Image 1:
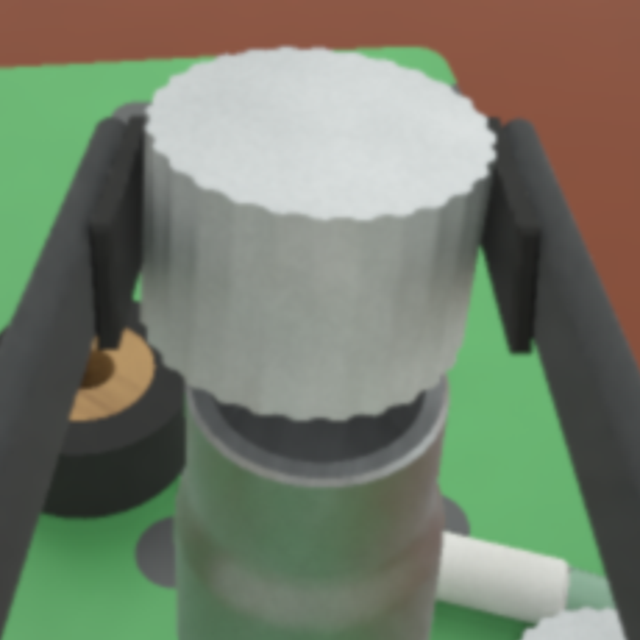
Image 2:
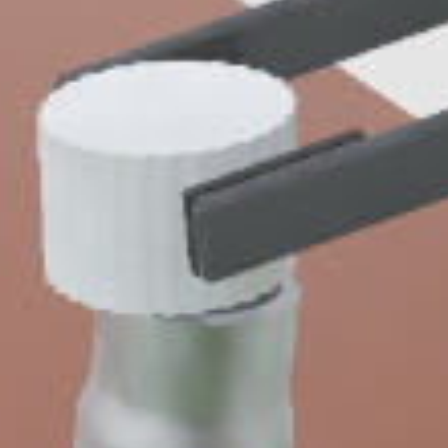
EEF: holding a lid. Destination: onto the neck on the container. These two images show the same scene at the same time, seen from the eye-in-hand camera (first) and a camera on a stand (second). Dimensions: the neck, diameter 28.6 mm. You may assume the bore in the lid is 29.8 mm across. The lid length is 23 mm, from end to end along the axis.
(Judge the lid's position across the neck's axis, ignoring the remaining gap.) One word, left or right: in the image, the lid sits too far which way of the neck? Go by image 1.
left

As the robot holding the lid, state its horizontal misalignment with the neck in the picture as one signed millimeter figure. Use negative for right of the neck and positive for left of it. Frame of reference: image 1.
+2.1 mm

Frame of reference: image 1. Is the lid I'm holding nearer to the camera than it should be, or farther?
It's farther than it should be.

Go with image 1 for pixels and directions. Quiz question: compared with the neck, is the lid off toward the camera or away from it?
Away from it

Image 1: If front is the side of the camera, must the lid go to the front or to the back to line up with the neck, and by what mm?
To the front, 6.0 mm.

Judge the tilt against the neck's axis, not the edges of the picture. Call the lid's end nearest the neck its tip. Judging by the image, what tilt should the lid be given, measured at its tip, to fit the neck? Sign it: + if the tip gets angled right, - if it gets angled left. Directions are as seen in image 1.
2°

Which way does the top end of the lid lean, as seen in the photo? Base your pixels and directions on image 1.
Right

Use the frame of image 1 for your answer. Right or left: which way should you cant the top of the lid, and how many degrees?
Left, 2 degrees

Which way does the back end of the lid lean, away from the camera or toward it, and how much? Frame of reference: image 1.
Away from the camera, 6 degrees.

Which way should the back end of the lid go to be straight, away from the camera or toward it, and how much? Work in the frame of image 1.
Toward the camera, 6 degrees.
